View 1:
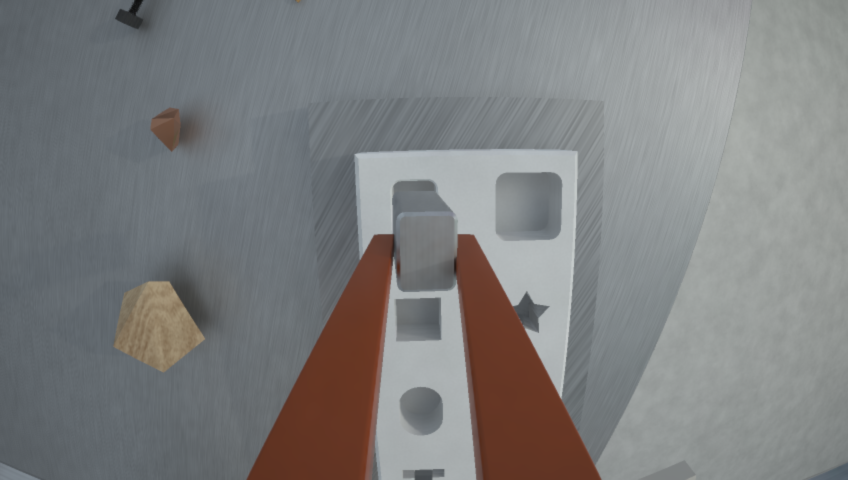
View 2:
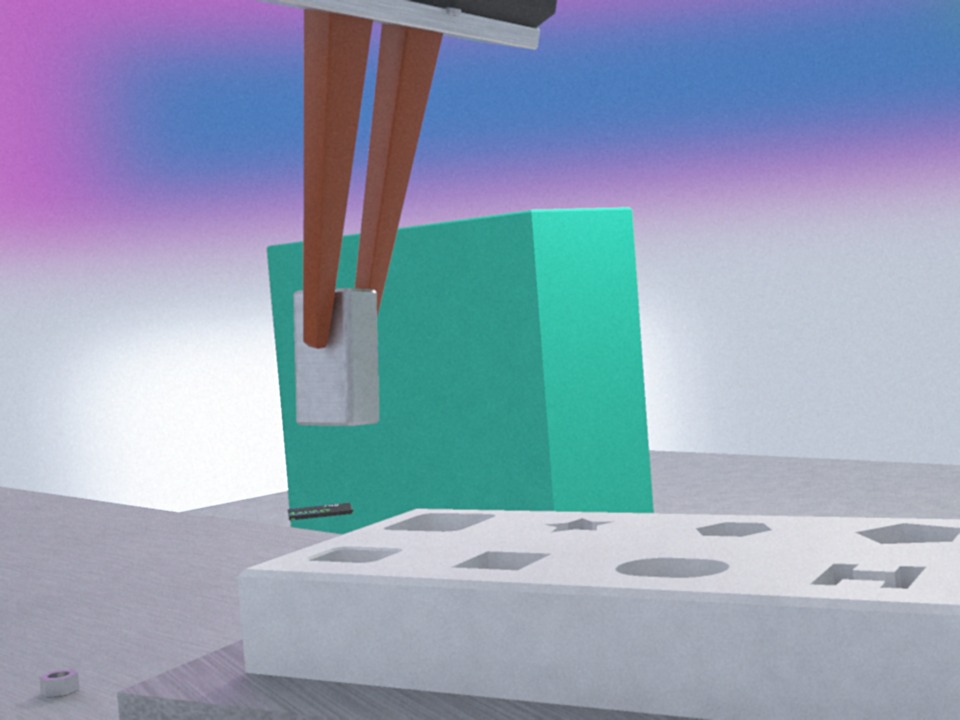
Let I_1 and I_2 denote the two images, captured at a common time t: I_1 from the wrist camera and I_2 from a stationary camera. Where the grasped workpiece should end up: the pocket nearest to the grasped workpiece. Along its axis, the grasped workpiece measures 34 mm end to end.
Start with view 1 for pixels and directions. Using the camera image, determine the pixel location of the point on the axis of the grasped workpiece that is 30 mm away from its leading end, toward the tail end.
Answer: [425, 248]
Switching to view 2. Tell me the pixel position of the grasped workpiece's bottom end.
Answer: [338, 423]
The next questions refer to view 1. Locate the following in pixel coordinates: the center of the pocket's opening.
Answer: [414, 209]
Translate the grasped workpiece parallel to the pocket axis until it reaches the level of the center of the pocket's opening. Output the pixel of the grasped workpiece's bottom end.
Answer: [414, 205]
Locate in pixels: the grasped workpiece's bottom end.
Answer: [415, 221]
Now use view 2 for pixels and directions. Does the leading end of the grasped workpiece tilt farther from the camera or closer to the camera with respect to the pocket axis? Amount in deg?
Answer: Closer, 2°
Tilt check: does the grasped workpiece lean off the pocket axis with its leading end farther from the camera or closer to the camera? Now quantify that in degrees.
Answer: Closer, 2°
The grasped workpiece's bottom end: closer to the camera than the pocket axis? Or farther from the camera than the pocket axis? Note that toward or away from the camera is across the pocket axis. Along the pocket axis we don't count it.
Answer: Farther
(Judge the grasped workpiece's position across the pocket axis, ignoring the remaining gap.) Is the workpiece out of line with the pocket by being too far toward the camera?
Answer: No
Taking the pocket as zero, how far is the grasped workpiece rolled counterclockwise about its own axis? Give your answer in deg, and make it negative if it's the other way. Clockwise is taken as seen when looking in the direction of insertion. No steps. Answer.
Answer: -1
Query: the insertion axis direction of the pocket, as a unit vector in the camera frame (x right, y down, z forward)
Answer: [0.08, 1.00, 0.06]
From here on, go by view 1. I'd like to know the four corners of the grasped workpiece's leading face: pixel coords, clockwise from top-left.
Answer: [394, 193], [435, 193], [435, 248], [395, 249]
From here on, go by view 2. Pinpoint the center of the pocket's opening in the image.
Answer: [353, 554]
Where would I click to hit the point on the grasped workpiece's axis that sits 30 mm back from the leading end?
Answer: [335, 306]
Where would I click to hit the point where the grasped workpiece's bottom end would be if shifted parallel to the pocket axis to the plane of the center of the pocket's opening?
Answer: [349, 554]
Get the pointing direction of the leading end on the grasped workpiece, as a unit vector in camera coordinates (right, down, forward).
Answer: [0.02, 1.00, 0.01]
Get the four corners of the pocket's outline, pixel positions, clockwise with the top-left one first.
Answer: [302, 559], [339, 546], [405, 549], [369, 562]
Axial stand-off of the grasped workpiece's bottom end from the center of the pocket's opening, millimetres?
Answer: 33.7 mm
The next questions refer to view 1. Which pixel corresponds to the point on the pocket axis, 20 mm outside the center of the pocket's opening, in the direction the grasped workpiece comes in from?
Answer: [415, 218]
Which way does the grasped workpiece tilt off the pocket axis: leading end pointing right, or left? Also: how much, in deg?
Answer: Left, 4°
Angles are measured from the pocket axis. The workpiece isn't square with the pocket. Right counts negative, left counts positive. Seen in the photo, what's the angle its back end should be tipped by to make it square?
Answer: 4°
